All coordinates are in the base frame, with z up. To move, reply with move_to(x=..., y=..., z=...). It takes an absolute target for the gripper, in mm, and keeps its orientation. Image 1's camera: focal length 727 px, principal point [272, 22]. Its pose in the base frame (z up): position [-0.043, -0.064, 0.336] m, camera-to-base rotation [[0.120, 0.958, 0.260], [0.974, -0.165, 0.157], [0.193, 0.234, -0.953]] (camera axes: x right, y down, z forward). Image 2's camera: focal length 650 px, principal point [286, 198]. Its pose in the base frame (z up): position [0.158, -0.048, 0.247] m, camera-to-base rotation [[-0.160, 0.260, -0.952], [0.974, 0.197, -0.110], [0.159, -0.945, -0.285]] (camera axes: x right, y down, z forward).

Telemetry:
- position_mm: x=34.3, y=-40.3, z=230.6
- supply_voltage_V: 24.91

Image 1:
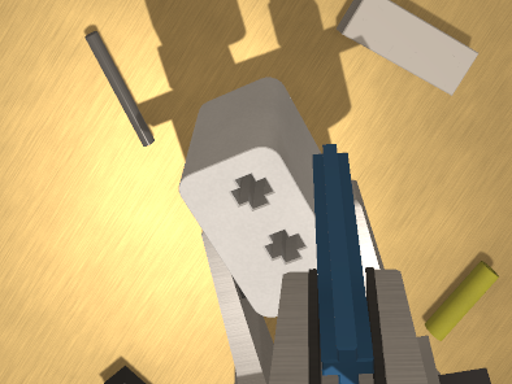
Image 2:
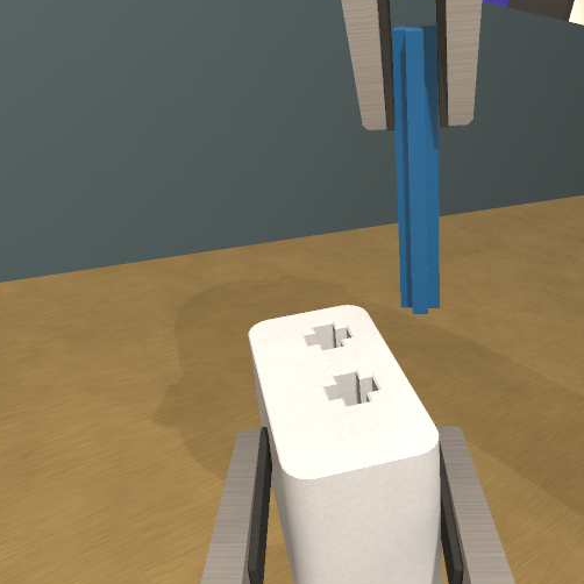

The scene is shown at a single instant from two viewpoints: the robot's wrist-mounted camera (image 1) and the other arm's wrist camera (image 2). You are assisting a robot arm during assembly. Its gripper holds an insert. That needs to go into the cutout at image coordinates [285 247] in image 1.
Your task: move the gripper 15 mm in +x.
move_to(x=49.3, y=-40.3, z=230.6)
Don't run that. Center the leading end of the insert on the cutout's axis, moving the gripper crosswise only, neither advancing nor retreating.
move_to(x=58.9, y=-52.3, z=224.4)
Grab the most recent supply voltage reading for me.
24.91 V
